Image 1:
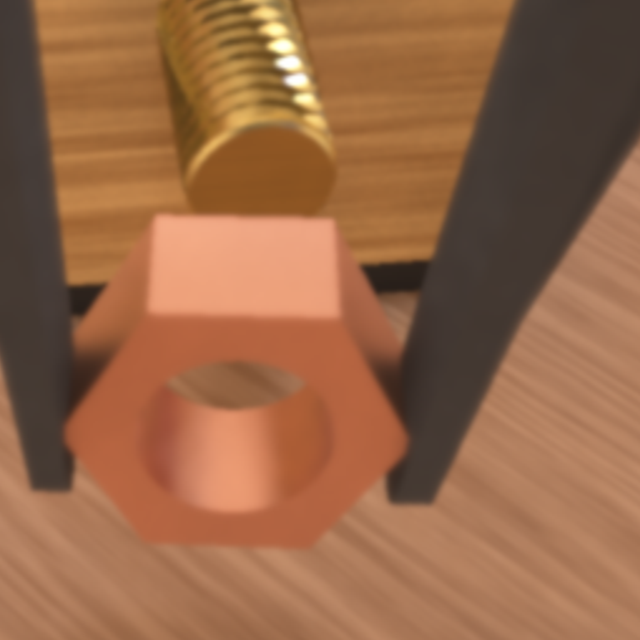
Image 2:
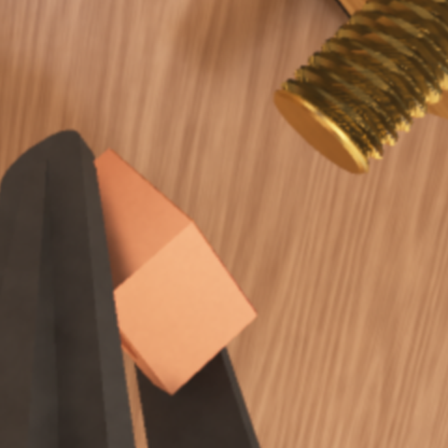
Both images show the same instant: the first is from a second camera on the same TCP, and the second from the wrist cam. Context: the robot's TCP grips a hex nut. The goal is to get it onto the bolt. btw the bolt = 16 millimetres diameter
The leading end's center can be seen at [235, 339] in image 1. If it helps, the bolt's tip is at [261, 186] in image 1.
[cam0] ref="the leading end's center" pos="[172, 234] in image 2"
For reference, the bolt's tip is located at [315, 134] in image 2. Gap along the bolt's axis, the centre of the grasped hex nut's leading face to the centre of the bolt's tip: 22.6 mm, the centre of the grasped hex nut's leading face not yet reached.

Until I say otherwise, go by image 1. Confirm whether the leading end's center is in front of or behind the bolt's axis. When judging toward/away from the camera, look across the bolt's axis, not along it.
In front
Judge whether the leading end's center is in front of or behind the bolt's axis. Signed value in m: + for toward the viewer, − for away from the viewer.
0.003
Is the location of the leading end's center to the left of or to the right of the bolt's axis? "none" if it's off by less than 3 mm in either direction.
Left
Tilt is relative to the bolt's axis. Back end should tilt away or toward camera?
away
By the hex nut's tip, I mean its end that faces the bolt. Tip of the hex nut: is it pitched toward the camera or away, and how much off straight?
Away, 10°
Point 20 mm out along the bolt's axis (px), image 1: [291, 331]
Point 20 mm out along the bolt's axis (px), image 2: [207, 240]
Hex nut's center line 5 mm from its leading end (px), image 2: [143, 260]
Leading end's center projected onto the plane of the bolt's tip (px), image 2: [299, 109]
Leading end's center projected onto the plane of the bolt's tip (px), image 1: [205, 172]
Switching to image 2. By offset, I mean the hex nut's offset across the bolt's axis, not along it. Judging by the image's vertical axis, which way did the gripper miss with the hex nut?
Up
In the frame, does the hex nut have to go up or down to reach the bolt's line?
It has to go down in the frame.
